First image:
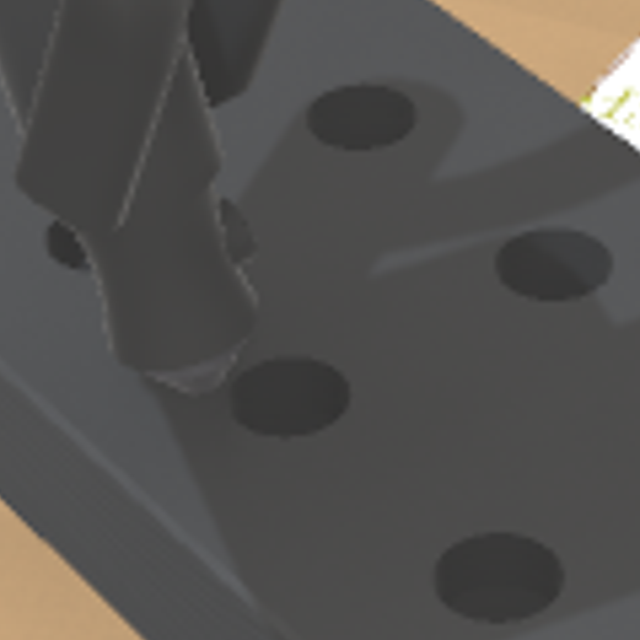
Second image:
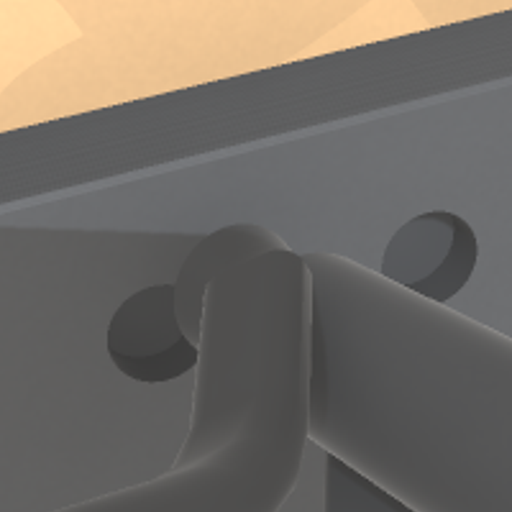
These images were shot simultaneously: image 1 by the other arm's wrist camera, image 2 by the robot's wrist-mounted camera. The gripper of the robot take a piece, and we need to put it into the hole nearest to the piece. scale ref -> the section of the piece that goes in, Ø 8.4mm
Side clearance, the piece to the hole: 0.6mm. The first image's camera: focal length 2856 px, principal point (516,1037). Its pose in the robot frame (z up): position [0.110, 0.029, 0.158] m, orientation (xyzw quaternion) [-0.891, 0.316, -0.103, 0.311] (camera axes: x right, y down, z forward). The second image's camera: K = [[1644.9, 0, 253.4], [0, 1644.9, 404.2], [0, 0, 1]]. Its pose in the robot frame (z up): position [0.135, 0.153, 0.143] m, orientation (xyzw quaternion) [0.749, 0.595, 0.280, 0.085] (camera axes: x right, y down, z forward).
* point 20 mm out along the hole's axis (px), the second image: (228,442)
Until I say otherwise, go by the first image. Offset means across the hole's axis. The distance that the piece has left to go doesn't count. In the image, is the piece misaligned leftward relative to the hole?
Yes
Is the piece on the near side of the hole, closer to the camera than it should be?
No
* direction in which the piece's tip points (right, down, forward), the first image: [0.20, 0.66, 0.73]
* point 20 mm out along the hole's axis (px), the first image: (267,173)
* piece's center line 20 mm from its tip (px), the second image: (323,342)
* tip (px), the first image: (202,380)
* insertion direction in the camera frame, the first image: [0.01, 0.62, 0.79]
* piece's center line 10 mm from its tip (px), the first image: (165,269)
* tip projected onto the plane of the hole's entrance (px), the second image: (209,274)
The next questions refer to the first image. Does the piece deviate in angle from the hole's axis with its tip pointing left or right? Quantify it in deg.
10 deg right
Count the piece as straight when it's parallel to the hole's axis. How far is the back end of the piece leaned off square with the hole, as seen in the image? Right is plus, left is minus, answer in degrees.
-10°
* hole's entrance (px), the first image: (289,396)
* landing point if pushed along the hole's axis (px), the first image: (202,385)
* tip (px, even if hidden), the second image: (210,276)
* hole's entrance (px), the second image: (159,334)
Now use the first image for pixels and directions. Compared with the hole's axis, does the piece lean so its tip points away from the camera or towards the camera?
towards
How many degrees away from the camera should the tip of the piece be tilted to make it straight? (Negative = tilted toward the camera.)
5°
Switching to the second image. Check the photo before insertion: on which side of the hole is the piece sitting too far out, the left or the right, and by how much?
The right, 4.7 mm
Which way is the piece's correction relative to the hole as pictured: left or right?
Left
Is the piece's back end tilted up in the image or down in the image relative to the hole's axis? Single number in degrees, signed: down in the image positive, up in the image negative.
-7
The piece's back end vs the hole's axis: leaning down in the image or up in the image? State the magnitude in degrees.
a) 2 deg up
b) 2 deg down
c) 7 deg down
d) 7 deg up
d
